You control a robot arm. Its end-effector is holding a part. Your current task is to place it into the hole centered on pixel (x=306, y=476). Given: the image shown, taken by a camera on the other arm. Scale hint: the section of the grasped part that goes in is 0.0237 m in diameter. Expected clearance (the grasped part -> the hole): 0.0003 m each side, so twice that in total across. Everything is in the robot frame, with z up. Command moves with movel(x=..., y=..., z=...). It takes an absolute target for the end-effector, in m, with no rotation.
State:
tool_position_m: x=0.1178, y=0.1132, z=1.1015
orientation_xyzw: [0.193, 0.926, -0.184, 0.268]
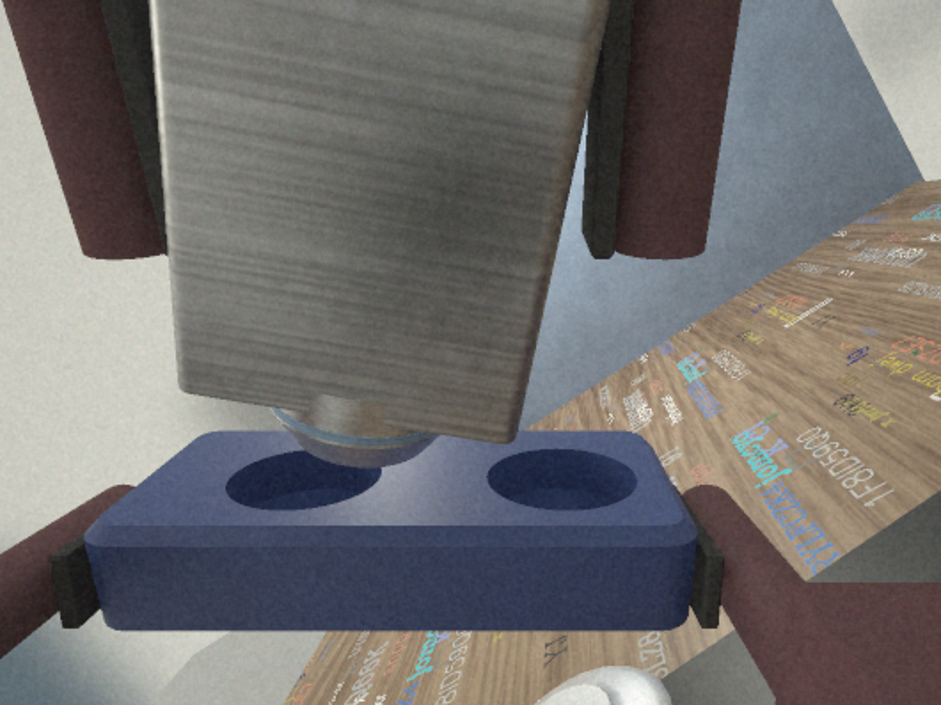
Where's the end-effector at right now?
x=0.1178, y=0.1132, z=1.1015
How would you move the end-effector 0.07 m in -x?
movel(x=0.0478, y=0.1132, z=1.1015)
